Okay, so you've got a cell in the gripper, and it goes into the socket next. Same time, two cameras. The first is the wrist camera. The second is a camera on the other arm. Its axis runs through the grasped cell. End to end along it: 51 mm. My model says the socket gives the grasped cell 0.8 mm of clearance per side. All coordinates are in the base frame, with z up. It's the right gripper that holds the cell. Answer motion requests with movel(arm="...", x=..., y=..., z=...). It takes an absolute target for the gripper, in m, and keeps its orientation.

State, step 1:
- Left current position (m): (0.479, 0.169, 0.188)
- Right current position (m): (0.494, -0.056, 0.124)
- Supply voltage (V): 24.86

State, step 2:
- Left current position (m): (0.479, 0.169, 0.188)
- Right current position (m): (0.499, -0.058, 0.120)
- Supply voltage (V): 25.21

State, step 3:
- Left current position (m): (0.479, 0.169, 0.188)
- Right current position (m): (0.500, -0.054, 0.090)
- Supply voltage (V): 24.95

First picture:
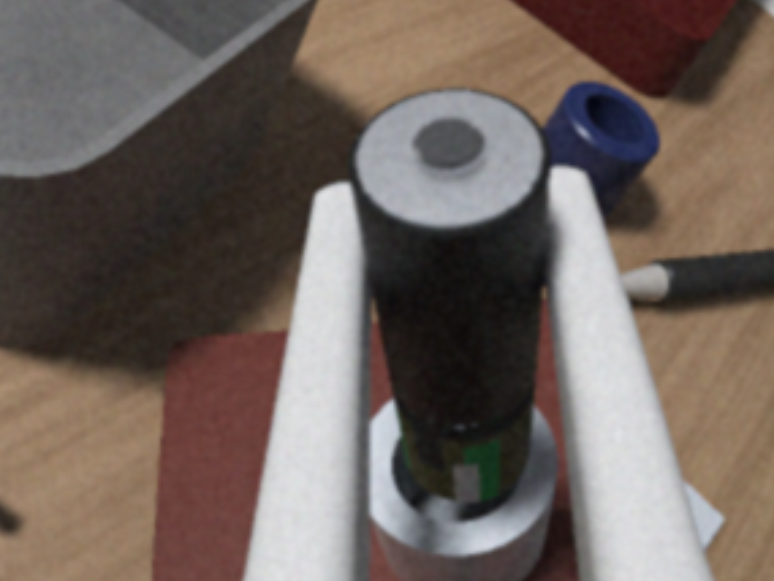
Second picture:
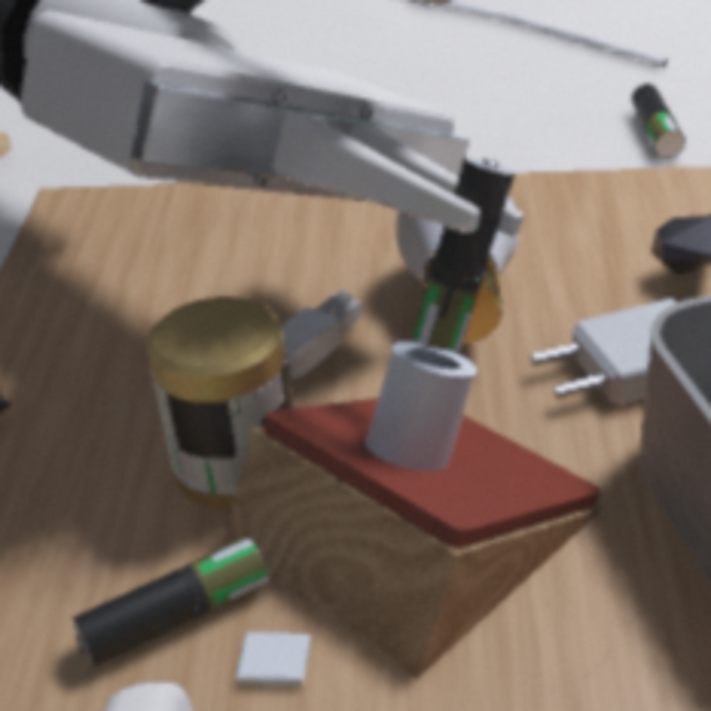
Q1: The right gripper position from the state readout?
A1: (0.500, -0.054, 0.090)
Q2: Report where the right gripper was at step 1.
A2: (0.494, -0.056, 0.124)
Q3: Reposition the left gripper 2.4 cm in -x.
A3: movel(arm="left", x=0.455, y=0.169, z=0.188)
